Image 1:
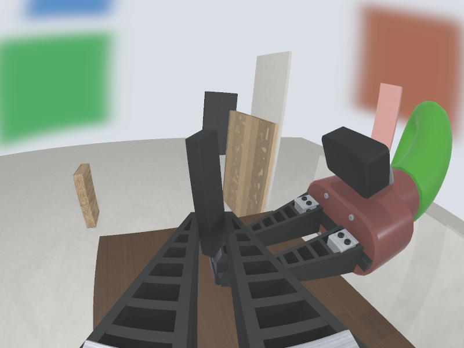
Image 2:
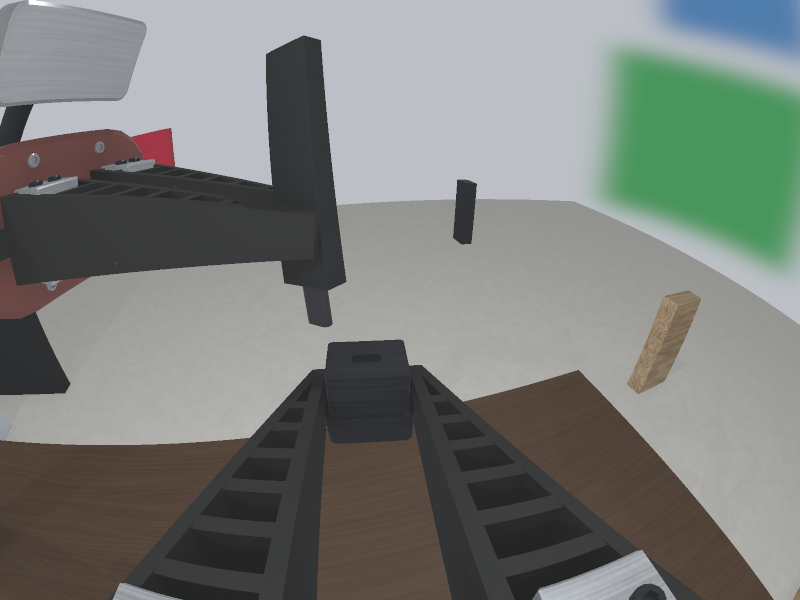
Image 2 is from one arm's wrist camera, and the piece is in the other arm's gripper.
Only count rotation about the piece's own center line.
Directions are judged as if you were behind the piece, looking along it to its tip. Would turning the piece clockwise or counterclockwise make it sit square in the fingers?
counterclockwise
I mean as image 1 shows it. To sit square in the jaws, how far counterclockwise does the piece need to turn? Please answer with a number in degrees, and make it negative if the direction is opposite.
+29
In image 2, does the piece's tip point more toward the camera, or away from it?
away
